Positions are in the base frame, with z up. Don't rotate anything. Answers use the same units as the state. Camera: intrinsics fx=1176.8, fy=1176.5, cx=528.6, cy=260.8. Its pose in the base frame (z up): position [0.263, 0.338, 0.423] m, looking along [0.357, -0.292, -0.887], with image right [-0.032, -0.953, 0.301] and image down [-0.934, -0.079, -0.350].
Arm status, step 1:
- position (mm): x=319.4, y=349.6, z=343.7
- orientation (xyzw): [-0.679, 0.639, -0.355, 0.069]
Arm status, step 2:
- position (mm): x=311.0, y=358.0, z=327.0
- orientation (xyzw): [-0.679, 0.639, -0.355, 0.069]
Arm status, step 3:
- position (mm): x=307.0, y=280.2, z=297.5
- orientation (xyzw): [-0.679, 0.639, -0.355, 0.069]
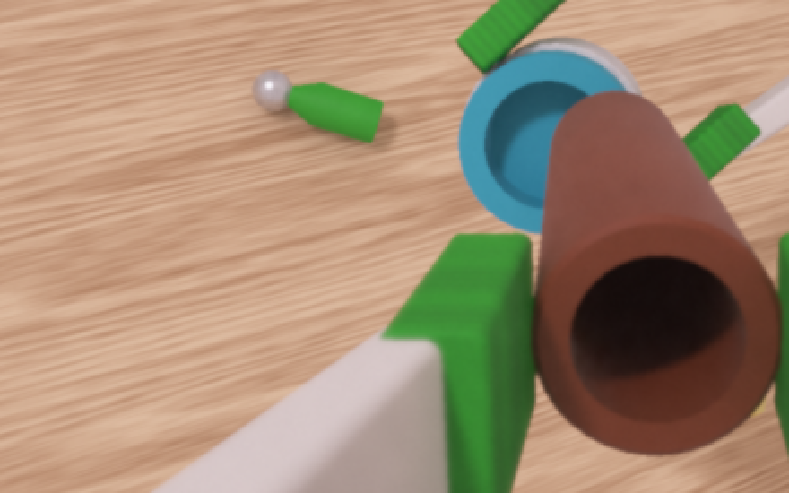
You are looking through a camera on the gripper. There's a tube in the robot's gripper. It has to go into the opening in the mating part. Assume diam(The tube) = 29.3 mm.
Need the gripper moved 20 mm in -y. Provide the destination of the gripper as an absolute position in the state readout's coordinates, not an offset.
x=307.0, y=260.2, z=297.5
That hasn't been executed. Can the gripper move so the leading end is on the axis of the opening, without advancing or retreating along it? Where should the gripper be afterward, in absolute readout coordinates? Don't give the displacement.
x=308.7, y=294.9, z=291.7
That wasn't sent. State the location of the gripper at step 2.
x=311.0, y=358.0, z=327.0
